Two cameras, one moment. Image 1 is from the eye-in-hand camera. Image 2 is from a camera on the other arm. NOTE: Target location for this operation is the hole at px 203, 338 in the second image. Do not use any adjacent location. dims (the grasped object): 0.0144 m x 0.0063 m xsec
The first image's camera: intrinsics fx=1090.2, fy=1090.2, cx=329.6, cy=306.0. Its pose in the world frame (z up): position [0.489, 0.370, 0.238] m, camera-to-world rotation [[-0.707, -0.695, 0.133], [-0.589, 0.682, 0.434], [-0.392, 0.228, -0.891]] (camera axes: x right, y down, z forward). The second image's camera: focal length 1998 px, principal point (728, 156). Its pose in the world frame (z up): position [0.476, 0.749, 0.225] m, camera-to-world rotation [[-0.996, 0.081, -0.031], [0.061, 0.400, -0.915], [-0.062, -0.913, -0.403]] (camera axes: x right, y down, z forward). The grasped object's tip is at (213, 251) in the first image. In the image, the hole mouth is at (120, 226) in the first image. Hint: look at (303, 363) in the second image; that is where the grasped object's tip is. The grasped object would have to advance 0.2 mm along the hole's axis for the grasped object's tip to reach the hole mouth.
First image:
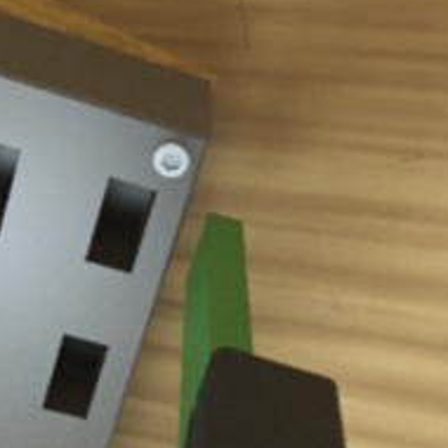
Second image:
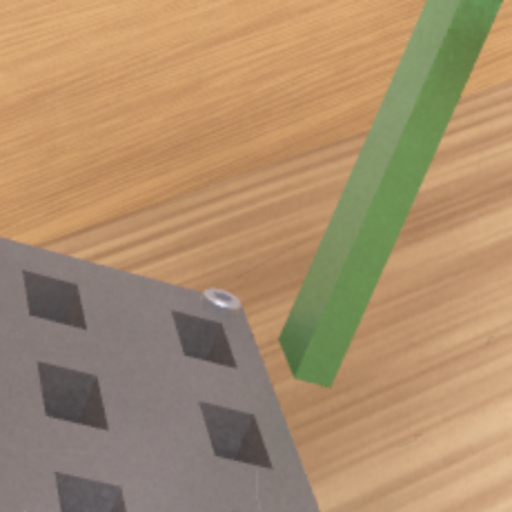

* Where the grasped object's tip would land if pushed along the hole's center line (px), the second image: (303, 364)

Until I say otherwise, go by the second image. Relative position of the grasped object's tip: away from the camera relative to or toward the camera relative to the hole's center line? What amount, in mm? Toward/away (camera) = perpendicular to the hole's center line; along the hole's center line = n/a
Away, 5.8 mm

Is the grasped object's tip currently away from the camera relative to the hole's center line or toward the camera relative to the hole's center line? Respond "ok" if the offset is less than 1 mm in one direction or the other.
Away
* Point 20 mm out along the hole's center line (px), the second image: (251, 227)
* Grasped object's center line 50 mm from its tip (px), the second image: (425, 88)
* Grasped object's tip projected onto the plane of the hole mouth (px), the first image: (213, 251)

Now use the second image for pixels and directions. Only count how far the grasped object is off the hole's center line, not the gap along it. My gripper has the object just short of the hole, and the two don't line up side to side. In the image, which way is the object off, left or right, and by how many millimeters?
Right, 16.1 mm
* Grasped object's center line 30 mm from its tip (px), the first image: (214, 324)
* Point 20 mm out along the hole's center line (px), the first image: (111, 271)
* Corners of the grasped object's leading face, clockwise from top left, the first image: (208, 211), (242, 221), (218, 291), (185, 281)

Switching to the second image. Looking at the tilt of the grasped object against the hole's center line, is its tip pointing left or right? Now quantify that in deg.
0°
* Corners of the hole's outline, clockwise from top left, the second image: (170, 309), (221, 323), (238, 369), (184, 355)

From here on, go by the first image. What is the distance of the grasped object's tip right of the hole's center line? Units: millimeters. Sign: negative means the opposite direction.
16.8

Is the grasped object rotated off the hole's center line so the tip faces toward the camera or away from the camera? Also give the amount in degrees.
0°

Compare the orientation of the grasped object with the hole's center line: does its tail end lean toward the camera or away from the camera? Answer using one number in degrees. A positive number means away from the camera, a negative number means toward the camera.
0
